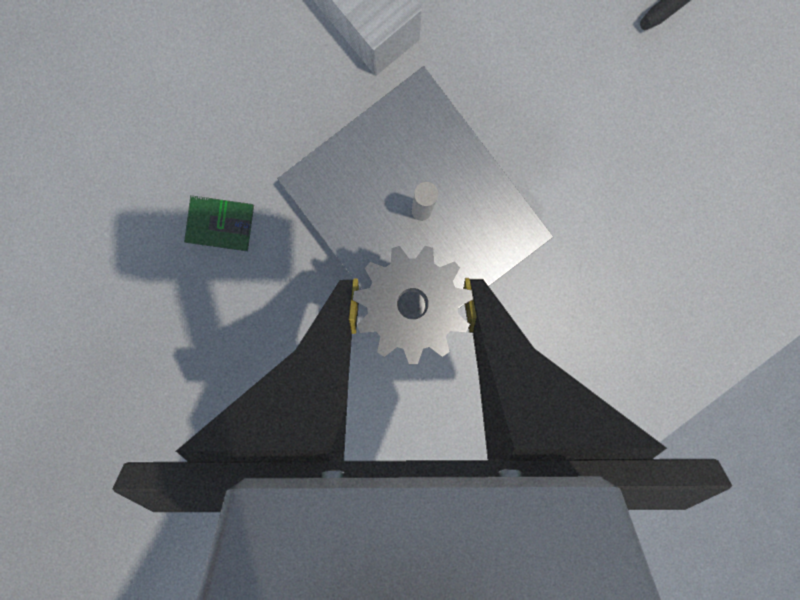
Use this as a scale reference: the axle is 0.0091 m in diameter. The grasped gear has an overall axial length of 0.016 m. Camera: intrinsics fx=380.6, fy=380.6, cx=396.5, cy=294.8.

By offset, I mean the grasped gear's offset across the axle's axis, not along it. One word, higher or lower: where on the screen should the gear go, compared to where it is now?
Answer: higher

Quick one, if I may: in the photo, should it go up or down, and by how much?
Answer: Up, 41.6 mm

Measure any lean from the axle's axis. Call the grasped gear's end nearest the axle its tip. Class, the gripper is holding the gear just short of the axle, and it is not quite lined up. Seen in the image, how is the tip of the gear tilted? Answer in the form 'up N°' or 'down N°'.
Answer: down 4°

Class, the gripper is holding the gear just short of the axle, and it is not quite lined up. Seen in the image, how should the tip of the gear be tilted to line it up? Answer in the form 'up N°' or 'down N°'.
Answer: up 4°

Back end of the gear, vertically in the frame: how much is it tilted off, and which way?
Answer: 4°, up

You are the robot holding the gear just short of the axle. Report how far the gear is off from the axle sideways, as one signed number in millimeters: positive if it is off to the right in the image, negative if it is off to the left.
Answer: -6.2 mm

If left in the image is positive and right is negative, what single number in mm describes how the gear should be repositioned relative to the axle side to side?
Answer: -6.2 mm
